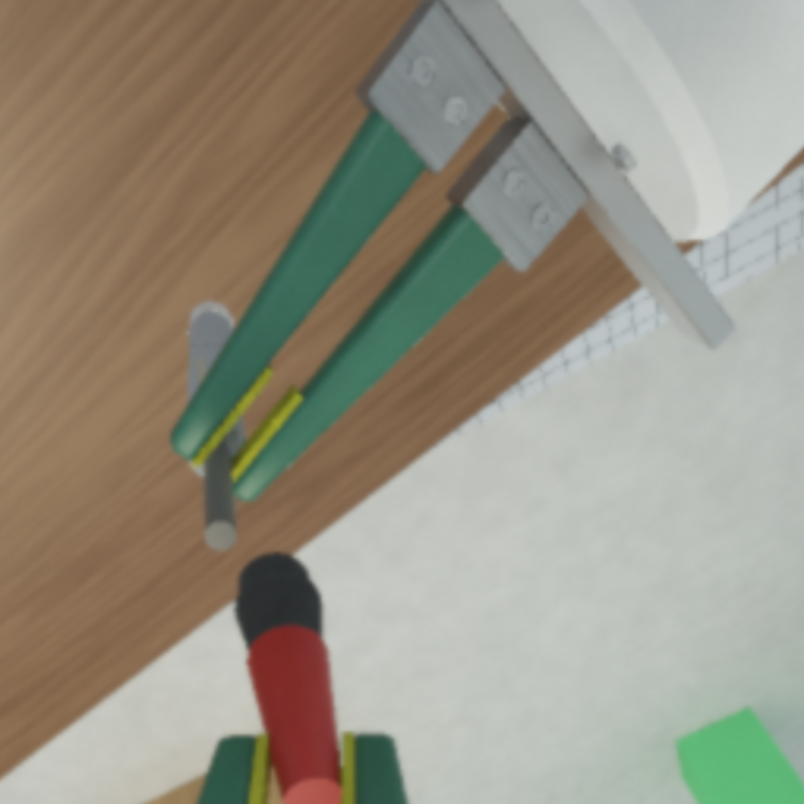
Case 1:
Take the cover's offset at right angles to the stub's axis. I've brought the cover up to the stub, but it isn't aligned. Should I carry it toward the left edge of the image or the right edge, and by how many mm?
The left edge, 9 mm
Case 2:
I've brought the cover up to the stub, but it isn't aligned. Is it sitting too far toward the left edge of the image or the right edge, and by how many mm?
The right edge, 9 mm
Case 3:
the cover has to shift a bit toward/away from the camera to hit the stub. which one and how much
toward, 10 mm
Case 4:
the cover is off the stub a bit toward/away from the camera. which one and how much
away, 10 mm
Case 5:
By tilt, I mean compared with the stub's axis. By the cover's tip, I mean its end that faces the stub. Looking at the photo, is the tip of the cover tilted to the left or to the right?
To the left.
